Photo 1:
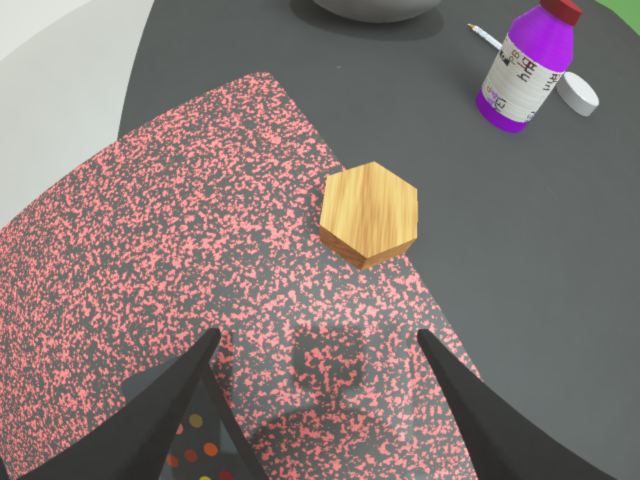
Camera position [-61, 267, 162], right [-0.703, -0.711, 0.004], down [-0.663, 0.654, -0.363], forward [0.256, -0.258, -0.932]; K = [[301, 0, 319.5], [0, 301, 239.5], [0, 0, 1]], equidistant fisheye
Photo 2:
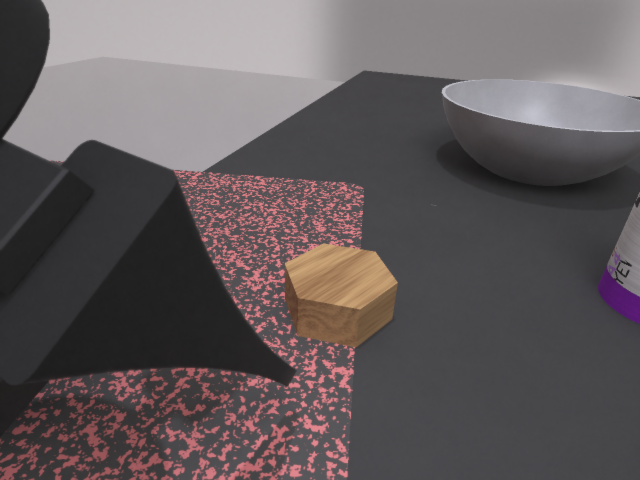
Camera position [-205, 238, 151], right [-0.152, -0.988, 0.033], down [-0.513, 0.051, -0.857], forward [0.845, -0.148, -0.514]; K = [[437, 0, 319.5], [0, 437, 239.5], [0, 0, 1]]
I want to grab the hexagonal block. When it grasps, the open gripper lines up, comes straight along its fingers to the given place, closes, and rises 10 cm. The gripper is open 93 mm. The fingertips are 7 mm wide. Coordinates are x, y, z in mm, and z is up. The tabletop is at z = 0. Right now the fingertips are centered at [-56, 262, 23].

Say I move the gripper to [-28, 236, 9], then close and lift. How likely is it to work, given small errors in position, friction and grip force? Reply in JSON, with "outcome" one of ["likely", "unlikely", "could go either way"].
{"outcome": "unlikely"}

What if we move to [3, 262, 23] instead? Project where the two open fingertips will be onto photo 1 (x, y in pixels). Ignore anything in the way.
[157, 249] and [329, 250]

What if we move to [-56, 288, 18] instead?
[188, 365] and [379, 373]
